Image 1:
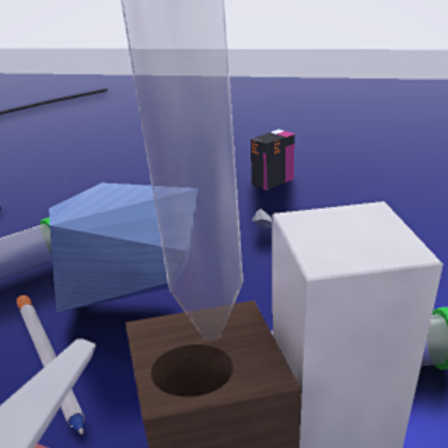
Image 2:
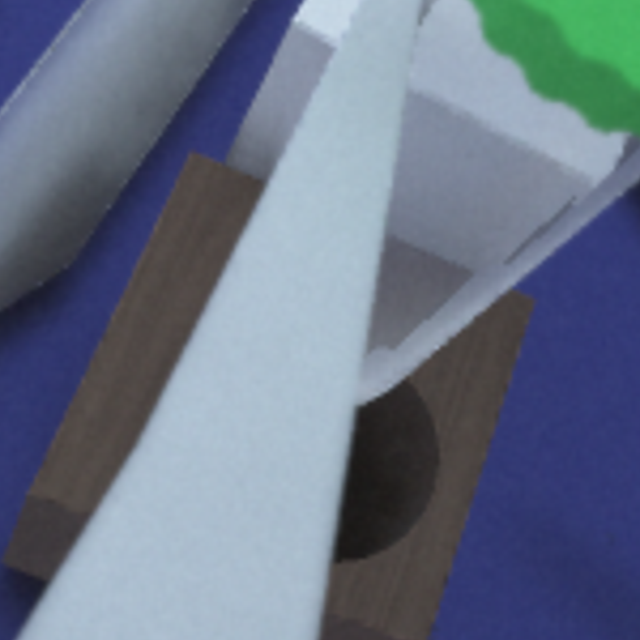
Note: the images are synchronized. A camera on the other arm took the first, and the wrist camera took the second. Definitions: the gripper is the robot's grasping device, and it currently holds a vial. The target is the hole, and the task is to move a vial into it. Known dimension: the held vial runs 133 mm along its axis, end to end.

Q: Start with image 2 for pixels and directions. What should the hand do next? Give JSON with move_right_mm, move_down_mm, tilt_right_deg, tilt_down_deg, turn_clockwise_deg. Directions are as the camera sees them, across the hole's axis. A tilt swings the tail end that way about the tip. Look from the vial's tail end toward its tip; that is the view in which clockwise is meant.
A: {"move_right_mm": 7.7, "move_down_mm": 12.6, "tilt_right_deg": 0, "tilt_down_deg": -1, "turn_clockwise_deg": 0}
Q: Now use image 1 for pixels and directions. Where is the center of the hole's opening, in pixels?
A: (192, 369)
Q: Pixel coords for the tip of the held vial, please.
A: (212, 336)
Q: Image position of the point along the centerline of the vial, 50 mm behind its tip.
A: (196, 200)
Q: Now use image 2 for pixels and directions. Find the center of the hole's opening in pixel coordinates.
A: (340, 453)
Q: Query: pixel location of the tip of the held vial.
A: (298, 349)
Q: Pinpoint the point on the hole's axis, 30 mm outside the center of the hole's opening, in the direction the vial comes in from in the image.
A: (397, 403)
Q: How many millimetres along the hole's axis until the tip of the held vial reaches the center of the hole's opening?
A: 4.1 mm
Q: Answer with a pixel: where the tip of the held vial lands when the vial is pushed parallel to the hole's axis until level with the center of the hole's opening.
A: (292, 357)
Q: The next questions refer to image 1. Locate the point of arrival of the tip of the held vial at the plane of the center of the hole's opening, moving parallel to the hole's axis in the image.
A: (212, 345)
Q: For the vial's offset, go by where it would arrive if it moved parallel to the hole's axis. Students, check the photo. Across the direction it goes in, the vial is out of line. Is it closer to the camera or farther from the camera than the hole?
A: Farther
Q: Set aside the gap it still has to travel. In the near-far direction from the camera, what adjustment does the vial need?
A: Move it nearer the camera.
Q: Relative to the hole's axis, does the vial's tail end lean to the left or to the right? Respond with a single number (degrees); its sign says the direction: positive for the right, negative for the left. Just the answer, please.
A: -1
